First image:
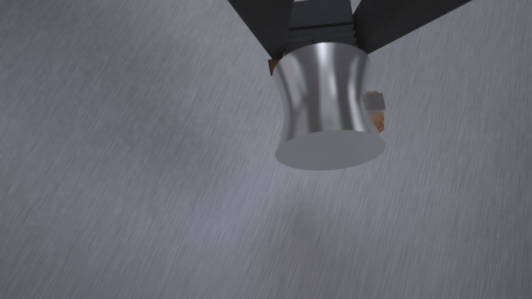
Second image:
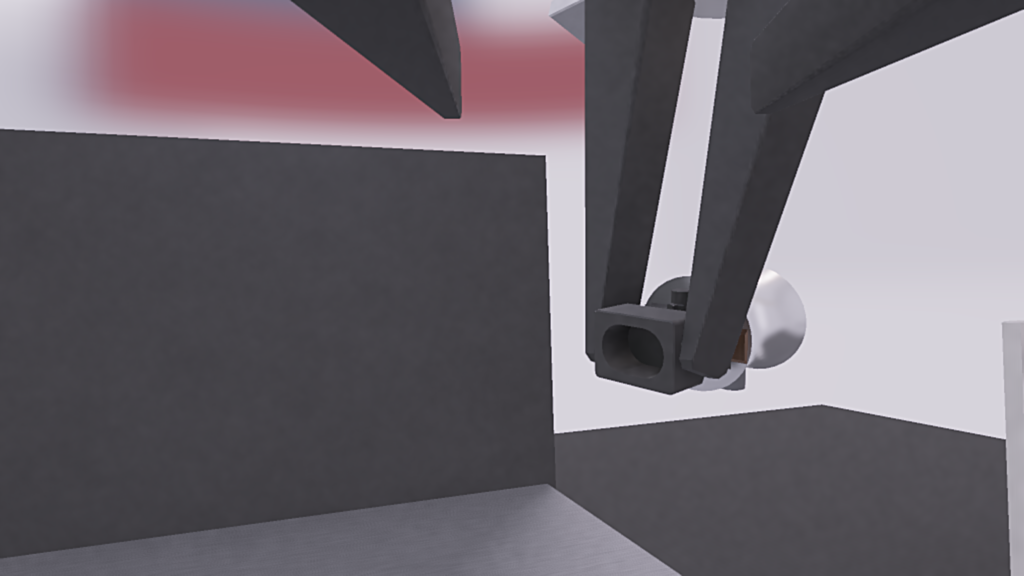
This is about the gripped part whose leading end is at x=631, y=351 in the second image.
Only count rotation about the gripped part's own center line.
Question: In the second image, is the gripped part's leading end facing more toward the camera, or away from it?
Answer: toward
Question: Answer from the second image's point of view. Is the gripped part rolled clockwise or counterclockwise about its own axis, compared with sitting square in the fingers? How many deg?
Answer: clockwise, 7°
